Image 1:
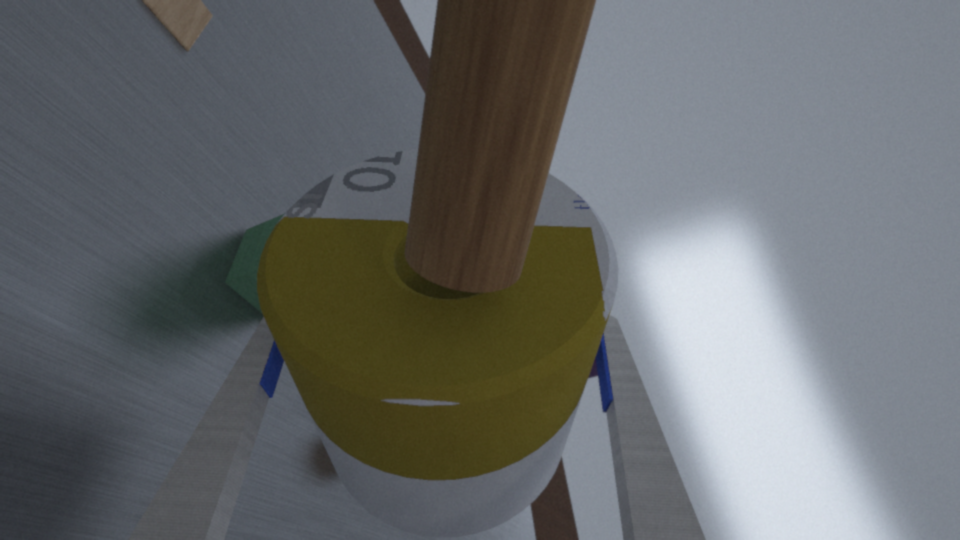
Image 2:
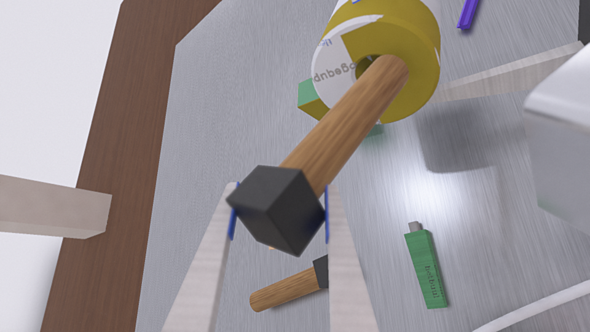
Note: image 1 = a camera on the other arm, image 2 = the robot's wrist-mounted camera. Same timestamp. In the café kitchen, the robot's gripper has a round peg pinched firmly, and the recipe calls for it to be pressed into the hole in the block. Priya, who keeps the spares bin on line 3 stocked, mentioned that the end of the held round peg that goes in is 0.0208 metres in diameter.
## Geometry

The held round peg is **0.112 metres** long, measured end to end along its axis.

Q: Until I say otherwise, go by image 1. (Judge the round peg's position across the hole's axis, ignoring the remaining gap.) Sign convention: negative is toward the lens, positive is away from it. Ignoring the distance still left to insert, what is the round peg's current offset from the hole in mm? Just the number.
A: -11.2

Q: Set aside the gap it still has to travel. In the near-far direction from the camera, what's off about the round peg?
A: It's too near the camera.

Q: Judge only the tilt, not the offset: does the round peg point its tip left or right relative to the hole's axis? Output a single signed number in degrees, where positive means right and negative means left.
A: -10.3

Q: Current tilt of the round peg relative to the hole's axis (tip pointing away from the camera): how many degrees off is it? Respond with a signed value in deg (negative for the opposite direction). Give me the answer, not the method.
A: -14.9

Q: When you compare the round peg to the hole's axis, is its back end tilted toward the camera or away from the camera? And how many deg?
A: away, 14.9°
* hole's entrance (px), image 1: (450, 249)
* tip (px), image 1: (463, 259)
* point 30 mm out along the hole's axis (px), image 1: (446, 113)
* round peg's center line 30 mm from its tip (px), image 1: (499, 82)
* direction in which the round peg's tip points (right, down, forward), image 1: [-0.18, 0.84, 0.51]
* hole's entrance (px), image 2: (374, 75)
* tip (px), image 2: (389, 72)
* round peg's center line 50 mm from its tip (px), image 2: (344, 126)
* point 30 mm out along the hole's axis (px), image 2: (366, 108)
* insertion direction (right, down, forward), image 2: [0.30, -0.76, 0.58]
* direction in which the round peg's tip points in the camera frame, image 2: [0.58, -0.65, 0.49]
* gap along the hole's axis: 8.2 mm
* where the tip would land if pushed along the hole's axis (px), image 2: (391, 64)
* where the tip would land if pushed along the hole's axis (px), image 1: (463, 290)
